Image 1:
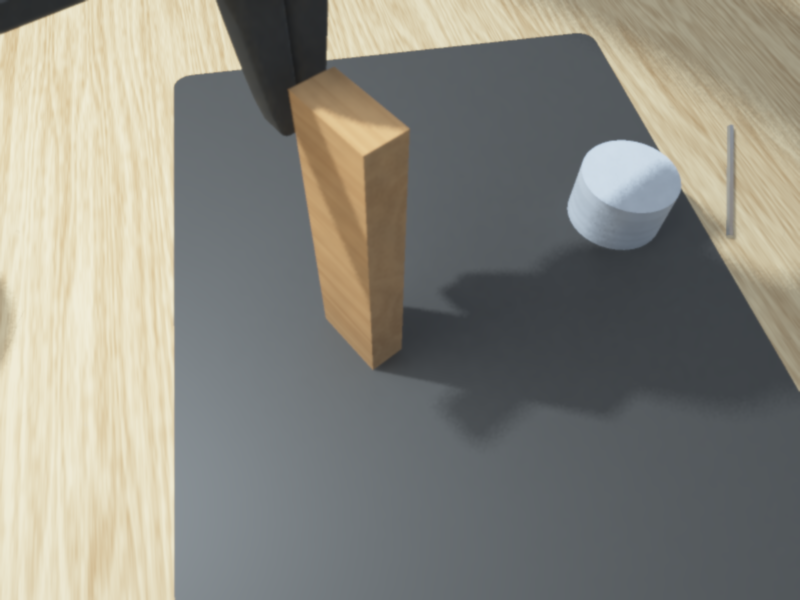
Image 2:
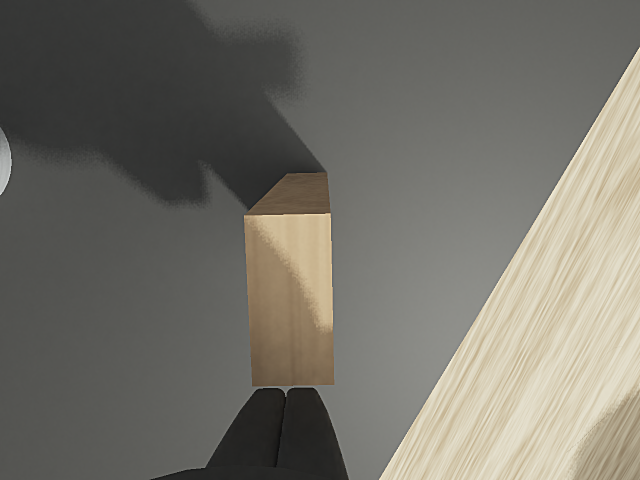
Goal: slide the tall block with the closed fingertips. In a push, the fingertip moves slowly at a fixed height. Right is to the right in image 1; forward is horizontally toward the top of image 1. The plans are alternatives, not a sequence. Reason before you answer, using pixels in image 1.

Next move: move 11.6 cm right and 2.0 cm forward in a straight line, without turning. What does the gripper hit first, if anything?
Path of the gripper's tip: (293, 118) to (653, 80)
Height above the table: 8.4 cm to 8.4 cm
Nothing is in the way.
Answer: Nothing

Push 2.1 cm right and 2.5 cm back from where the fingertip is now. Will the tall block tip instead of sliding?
Center of mass: (357, 247)
Path: (293, 118) to (359, 178)
The push is 8.4 cm up, and the edge of the base is 1.5 cm past the center of mass.
Tipping takes table friction over about 0.2, and most tables have more.
Answer: Yes.

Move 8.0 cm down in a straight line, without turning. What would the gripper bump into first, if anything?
Path of the gripper's tip: (293, 118) to (318, 268)
Height above the table: 8.4 cm to 0.4 cm
After 3.7 cm, the body of the gripper hits the tall block at (289, 90).
Answer: The tall block
